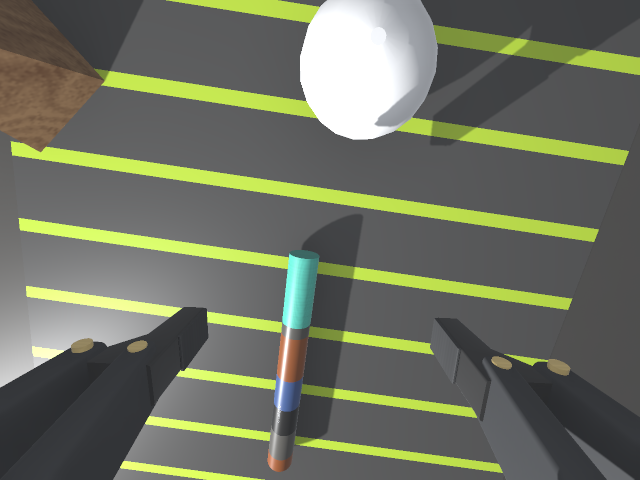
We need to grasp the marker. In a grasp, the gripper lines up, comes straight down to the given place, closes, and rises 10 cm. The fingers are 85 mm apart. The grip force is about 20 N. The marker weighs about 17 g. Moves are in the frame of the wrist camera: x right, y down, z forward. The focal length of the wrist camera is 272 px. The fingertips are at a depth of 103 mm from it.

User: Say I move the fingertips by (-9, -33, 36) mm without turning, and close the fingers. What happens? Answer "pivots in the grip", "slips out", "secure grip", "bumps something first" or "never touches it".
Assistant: never touches it

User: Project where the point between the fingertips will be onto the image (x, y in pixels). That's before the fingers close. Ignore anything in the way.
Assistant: (302, 241)

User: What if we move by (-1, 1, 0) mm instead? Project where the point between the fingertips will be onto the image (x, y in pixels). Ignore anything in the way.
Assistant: (315, 330)

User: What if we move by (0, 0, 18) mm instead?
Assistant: (319, 314)

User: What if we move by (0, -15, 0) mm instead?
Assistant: (319, 289)

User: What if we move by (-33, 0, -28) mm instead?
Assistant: (200, 359)
